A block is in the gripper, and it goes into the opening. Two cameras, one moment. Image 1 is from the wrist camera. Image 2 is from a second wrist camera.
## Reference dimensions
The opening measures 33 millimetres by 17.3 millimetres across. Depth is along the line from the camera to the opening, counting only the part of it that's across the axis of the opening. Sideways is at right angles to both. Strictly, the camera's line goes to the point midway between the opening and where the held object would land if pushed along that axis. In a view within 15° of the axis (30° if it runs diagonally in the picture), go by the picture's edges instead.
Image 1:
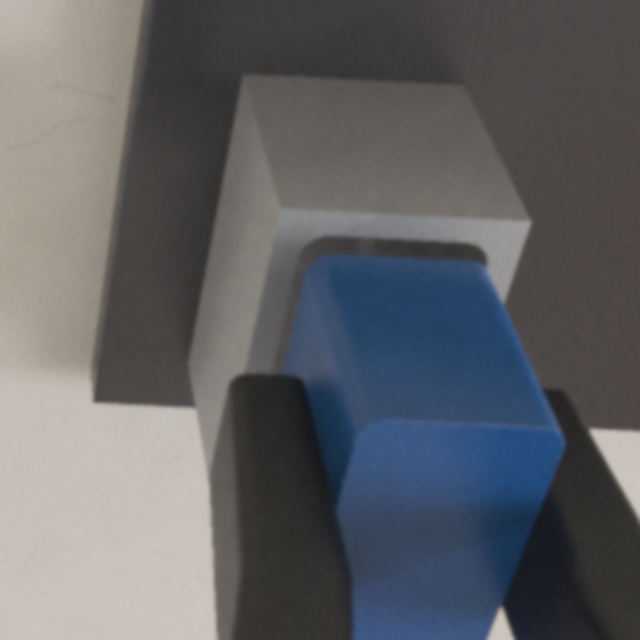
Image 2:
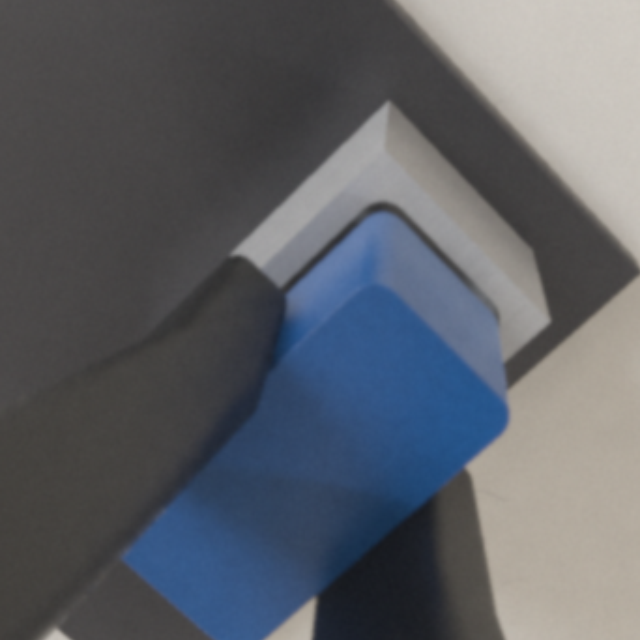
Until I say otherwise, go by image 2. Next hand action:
It's lined up and straight, so guide it straight in.
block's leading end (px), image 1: (363, 394)
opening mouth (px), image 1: (360, 379)
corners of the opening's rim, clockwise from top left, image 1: (303, 233), (494, 243), (409, 506), (242, 497)
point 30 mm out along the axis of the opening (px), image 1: (430, 612)
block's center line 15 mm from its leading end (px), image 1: (397, 504)
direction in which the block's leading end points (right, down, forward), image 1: [0.03, -0.61, 0.79]
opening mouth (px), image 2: (322, 372)
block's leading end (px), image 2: (322, 381)
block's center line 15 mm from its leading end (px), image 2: (310, 441)
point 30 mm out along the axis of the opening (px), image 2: (300, 505)
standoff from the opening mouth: 2.3 mm
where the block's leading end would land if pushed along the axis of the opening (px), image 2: (323, 372)
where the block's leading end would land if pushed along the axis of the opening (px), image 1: (359, 379)
